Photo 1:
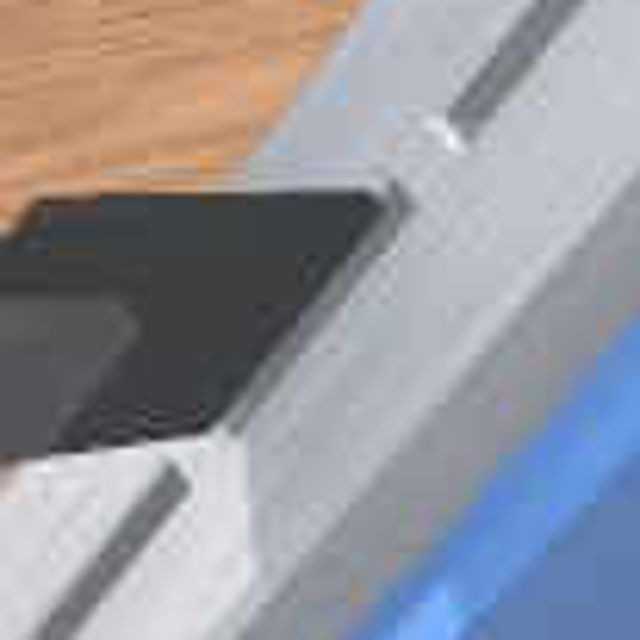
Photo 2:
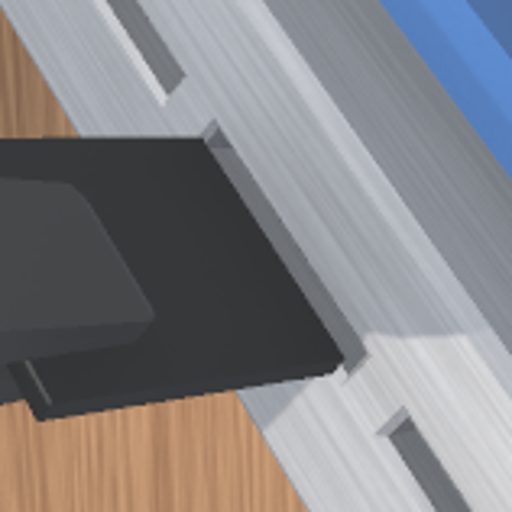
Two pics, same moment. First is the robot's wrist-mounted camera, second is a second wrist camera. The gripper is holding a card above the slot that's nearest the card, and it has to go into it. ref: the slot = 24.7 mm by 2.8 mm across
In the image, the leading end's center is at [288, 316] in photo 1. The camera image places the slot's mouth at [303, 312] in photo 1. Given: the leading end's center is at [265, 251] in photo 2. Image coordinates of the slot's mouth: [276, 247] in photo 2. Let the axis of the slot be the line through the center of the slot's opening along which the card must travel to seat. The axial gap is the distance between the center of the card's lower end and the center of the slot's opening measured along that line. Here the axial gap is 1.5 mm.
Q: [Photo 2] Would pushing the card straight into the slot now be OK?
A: Yes. It's lined up and straight, so push it straight in.
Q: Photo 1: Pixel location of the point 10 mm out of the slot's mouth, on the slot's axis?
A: [210, 320]
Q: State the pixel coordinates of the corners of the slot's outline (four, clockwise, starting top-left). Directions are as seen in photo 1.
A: [386, 179], [409, 207], [226, 436], [206, 408]
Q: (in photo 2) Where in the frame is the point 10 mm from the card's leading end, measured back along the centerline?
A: [182, 258]
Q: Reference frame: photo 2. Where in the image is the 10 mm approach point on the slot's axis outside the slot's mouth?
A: [194, 254]
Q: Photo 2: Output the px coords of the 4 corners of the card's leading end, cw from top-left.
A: [203, 136], [347, 358], [332, 374], [189, 152]
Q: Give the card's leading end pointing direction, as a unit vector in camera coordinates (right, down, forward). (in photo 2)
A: [0.67, 0.00, 0.75]
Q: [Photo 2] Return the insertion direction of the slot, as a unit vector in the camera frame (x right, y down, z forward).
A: [0.67, 0.00, 0.75]
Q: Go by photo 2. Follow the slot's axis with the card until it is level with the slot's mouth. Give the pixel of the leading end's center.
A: [277, 250]
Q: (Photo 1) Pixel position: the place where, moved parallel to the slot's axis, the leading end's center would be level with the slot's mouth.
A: [301, 315]
